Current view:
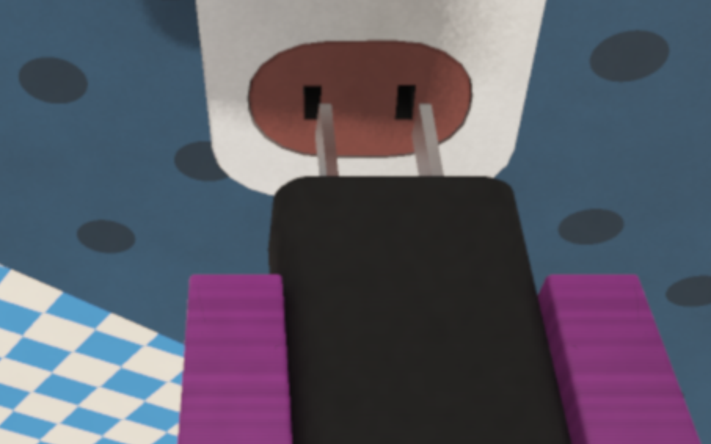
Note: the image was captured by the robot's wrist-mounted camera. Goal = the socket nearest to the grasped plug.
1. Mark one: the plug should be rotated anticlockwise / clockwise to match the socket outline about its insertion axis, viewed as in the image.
anticlockwise
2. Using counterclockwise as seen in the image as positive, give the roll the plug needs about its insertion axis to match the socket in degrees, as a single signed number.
5
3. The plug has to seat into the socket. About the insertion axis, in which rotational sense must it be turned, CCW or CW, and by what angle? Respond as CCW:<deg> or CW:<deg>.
CCW:5
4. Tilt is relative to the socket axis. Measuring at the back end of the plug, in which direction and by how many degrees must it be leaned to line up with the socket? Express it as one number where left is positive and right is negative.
+4°
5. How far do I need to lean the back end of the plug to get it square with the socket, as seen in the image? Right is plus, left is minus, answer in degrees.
-4°
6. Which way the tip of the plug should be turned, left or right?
It should be turned to the right.
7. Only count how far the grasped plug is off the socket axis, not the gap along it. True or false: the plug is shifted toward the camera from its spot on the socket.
True
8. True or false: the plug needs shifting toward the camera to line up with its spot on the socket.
False
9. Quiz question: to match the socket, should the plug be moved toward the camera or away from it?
Away from it
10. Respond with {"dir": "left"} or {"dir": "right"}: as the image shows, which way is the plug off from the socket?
{"dir": "right"}
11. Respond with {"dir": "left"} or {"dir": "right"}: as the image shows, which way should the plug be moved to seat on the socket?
{"dir": "left"}
